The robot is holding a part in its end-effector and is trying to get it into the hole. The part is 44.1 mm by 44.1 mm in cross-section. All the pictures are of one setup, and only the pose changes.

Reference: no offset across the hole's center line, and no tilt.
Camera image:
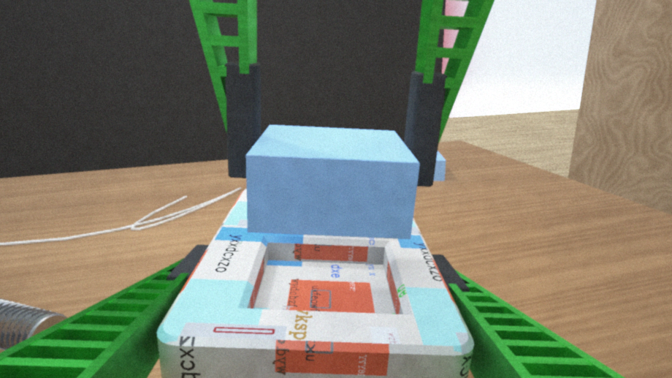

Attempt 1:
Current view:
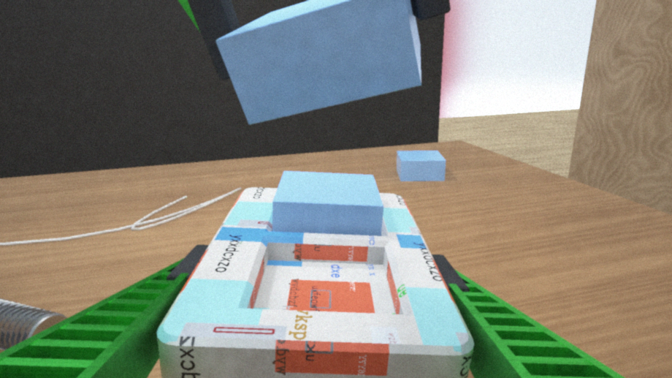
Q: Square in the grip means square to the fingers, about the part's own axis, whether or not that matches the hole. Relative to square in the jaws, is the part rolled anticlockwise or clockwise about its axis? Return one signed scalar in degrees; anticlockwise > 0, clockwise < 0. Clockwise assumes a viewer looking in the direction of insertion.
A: -10

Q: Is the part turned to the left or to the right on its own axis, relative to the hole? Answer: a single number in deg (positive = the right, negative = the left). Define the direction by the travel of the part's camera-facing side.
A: -11

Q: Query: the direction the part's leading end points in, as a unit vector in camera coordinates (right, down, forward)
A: [0.28, 0.84, 0.46]

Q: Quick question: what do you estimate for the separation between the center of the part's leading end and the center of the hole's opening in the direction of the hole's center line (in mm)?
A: 61.2

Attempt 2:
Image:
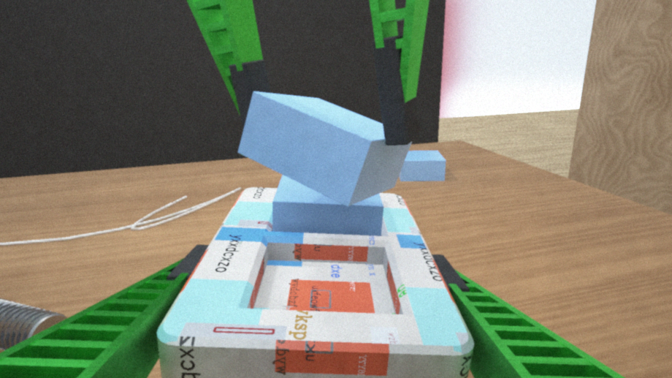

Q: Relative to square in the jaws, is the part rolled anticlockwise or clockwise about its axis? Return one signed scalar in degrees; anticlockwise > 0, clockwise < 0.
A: +3

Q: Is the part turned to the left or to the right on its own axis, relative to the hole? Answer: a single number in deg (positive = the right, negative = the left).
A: -28

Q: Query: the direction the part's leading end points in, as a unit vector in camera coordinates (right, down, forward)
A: [-0.31, 0.90, 0.31]

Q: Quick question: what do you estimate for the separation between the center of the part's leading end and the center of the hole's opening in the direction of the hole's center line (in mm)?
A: 26.9

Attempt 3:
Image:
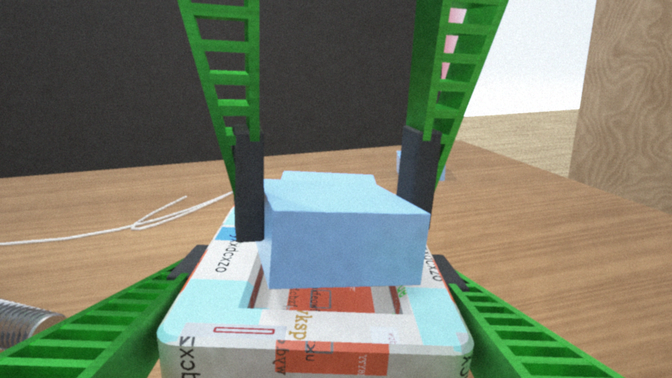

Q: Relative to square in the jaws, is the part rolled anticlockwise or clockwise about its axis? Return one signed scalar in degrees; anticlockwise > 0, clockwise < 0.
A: 0

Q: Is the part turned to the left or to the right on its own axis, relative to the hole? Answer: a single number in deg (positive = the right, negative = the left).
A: +14

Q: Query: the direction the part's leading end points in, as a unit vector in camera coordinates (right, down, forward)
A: [-0.09, 0.97, 0.20]

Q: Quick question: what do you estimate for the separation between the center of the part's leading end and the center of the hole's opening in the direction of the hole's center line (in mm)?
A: 5.2
